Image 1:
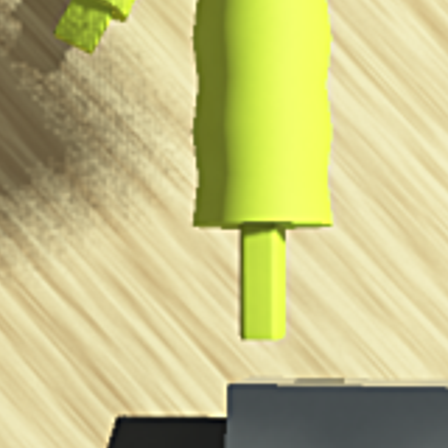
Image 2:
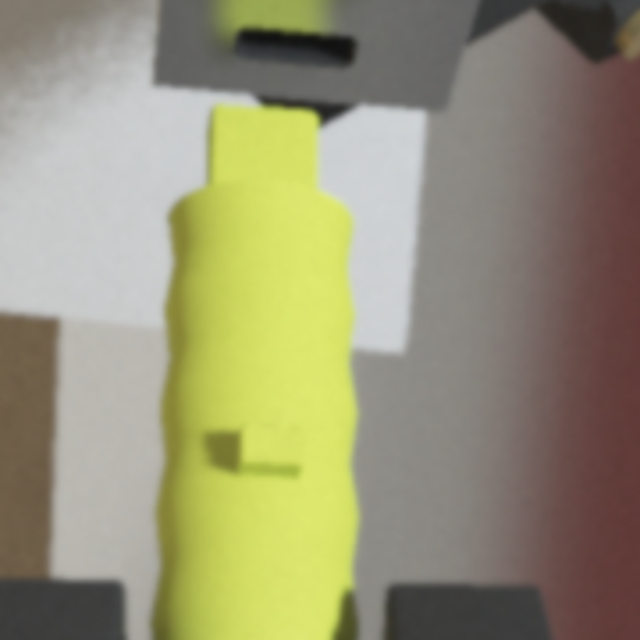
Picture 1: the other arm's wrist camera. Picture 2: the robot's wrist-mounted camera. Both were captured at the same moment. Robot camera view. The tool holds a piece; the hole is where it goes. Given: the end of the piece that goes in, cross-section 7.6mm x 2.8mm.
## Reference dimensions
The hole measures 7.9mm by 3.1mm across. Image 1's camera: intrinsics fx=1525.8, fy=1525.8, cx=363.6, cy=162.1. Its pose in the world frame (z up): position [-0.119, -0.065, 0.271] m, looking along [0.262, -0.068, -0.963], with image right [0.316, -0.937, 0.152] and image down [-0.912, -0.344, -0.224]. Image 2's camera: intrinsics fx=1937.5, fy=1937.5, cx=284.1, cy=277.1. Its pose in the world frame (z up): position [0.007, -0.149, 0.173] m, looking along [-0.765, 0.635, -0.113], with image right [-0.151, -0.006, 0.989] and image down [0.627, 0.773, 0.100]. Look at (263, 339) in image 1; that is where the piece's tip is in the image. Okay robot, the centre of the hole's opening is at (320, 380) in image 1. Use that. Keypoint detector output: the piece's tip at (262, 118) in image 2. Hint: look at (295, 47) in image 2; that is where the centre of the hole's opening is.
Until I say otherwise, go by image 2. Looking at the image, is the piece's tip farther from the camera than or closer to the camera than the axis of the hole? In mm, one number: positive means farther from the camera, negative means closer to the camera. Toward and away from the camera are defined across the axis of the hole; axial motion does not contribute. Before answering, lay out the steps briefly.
Image 2: tip at (262, 118), hole at (295, 47)
Image 1: tip at (263, 339), hole at (320, 380)
Let g be the gap along the axis, d the offset away from image 2's camera, and s the offset to the right in image 2
s ≈ -2.1 mm
In image 2 it looks 5.0 mm out along the axis: 0.78 g + 0.63 d + 0.01 s = 5.0
In image 1 it looks -4.4 mm across the axis (right is positive): -1.0 d + 0.05 s = -4.4
Solving: g = 3.0 mm, d = 4.3 mm
So: +4.3

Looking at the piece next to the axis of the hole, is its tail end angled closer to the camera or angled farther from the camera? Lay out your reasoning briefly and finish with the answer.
If it were straight, the piece would be seen about 53° from end-on
It's seen about 55° from end-on
Its tail end leans 55 - 53 = 2° farther from the camera, so its tip points closer to the camera
So: farther

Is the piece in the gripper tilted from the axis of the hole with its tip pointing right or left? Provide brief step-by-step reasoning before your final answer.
Tip at (262, 118)
30 mm back along its center line: (256, 512)
If it were straight, that would be at (243, 506)
The difference has a component of 13.6 px right
At about 16.04 px/mm, that's 13.6 / 16.04 = 0.8 mm
Its tail end leans asin(0.8 / 30) = 2° that way, so its tip points left
So: left

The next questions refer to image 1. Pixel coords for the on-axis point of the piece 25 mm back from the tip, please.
(262, 14)

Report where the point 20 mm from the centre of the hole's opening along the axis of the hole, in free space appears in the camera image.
(325, 116)

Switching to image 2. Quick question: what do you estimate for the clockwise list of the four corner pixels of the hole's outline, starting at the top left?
(240, 28), (355, 38), (349, 66), (237, 56)

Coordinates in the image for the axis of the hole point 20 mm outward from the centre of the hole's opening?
(286, 293)

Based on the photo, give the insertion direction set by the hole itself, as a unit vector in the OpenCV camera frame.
[0.03, -0.85, 0.53]

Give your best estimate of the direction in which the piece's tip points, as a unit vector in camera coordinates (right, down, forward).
[0.01, -0.86, 0.51]

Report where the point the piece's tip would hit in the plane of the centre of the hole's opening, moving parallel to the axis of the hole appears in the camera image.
(264, 84)

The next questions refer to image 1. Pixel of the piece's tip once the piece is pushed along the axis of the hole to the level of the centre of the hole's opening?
(262, 379)
